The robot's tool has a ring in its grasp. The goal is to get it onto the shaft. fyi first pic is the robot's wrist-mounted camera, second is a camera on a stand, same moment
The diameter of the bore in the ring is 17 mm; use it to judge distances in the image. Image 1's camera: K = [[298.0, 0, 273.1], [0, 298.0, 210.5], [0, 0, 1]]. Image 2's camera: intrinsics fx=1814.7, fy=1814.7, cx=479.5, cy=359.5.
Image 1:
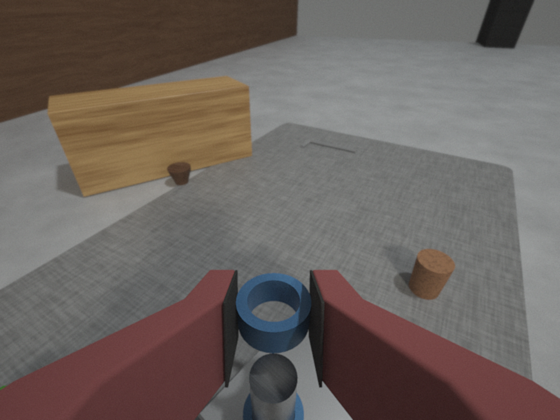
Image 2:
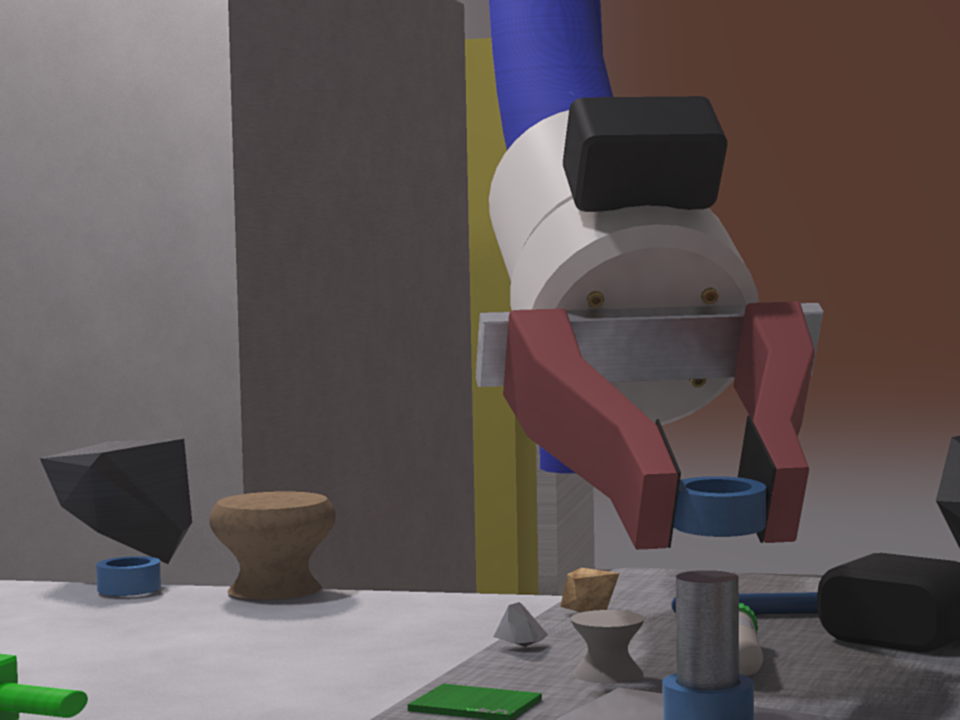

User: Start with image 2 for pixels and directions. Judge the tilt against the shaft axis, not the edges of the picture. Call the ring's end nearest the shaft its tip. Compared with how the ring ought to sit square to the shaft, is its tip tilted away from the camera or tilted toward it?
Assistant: Away from the camera
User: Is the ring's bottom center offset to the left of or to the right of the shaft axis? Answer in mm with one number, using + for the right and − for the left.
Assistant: 3.0
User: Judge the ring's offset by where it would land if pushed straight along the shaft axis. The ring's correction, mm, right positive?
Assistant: -3.0 mm
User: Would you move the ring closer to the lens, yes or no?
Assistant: No
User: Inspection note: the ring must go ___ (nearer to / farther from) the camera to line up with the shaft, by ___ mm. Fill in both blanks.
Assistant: Farther from, 10.6 mm
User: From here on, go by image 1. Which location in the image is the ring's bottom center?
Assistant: [273, 320]
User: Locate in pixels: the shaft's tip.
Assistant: [273, 376]
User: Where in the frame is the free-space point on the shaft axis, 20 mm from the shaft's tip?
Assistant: [273, 344]
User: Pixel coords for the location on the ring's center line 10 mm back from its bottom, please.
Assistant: [273, 300]
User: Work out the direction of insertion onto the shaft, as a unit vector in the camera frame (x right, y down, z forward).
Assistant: [0.00, 0.81, 0.58]
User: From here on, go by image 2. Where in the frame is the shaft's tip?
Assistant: [707, 576]
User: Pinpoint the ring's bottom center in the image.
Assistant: [718, 525]
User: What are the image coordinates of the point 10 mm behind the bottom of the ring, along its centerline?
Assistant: [718, 487]
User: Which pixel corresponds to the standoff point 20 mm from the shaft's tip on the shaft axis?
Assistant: [706, 501]
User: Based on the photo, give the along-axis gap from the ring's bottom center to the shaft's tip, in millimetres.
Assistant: 15.5
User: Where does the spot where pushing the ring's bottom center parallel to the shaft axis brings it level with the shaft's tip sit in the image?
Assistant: [718, 585]
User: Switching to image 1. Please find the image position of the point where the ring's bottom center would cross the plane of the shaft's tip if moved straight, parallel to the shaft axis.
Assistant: [273, 345]
